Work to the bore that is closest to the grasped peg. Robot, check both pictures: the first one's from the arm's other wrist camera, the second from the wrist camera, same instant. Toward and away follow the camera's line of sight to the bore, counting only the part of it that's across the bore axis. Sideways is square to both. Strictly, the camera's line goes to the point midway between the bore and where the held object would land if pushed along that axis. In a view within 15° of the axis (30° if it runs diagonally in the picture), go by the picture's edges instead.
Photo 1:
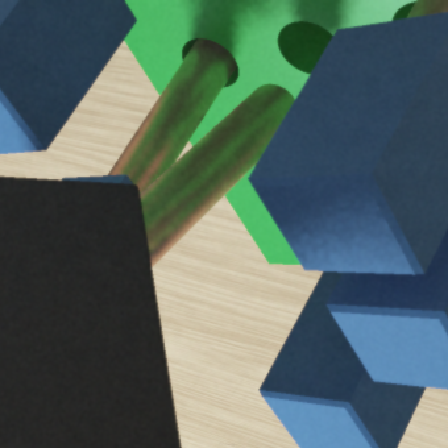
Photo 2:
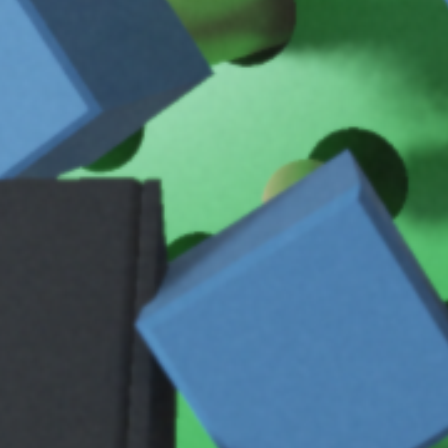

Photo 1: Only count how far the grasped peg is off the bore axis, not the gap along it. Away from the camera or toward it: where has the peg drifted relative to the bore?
Away from it
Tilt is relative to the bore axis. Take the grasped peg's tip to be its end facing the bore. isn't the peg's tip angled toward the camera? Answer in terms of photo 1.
no
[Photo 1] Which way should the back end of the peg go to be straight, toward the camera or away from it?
Away from the camera, by 18°.
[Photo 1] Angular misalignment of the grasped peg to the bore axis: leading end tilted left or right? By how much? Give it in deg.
9 degrees right
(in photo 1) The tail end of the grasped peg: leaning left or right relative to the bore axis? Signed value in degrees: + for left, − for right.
+9
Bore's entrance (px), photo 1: (309, 48)
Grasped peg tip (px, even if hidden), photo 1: (276, 106)
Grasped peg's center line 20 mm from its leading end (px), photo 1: (201, 177)
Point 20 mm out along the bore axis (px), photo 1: (243, 158)
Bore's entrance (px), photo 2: (355, 181)
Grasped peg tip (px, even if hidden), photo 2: (306, 202)
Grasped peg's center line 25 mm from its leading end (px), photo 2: (309, 241)
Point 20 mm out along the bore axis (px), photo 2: (274, 227)
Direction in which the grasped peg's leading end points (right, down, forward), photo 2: [-0.01, -0.18, 0.98]
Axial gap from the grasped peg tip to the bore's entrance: 10 mm
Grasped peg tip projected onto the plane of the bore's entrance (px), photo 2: (344, 180)
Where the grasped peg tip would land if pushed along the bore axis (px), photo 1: (308, 53)
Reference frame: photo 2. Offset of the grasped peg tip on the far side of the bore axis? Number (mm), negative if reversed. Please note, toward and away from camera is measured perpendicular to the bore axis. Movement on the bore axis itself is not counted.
+1
